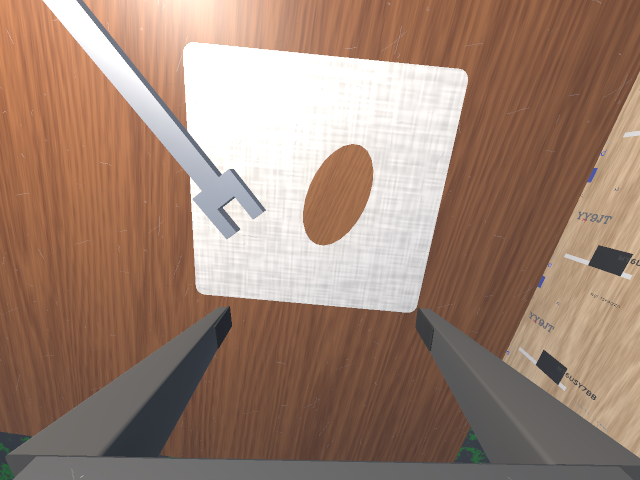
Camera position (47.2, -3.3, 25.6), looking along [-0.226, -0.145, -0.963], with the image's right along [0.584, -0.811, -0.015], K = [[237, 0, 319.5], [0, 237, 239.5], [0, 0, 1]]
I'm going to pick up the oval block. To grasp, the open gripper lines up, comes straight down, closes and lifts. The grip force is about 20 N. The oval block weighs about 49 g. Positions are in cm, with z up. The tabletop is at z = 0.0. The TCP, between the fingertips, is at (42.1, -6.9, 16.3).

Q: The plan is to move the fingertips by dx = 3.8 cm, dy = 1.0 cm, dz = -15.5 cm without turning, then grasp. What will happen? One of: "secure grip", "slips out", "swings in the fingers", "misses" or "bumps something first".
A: secure grip

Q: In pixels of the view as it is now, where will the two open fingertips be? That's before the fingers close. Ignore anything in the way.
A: (297, 198) and (377, 199)

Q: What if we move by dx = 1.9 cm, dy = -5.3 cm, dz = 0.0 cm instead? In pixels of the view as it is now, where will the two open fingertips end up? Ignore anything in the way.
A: (348, 346) and (529, 348)

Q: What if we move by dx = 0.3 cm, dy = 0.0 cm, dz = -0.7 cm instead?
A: (239, 304) and (414, 305)

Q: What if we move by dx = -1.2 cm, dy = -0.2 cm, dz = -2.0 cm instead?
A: (236, 311) and (389, 313)

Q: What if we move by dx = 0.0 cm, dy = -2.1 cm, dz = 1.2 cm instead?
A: (264, 359) and (466, 362)

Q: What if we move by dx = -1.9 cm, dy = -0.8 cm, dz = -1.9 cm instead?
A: (239, 327) and (390, 329)

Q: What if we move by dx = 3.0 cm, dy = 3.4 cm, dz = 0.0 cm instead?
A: (195, 220) and (402, 221)

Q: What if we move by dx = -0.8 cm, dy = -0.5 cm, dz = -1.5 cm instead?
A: (242, 314) and (401, 316)

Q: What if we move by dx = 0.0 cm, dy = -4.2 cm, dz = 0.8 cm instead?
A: (307, 375) and (495, 377)
